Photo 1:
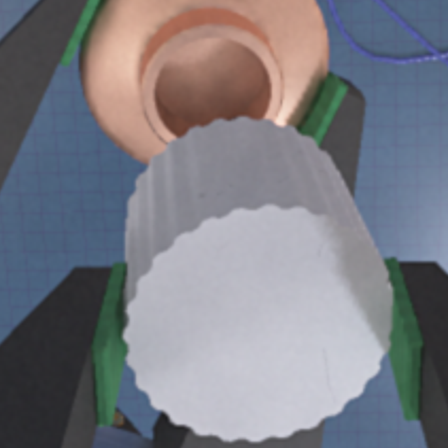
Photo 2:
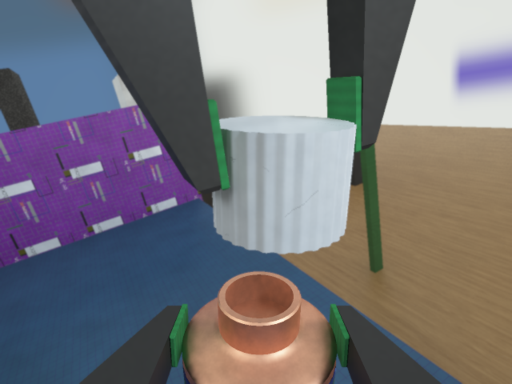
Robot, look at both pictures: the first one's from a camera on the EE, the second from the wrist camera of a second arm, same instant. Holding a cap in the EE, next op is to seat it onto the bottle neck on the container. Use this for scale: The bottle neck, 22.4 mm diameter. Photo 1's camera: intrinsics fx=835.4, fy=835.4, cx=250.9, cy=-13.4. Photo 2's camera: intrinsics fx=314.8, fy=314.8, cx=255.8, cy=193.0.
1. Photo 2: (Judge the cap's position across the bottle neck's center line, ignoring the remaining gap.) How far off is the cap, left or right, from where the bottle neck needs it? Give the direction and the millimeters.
4.5 mm right

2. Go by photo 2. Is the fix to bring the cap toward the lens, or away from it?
Away from the lens, 6.1 mm.
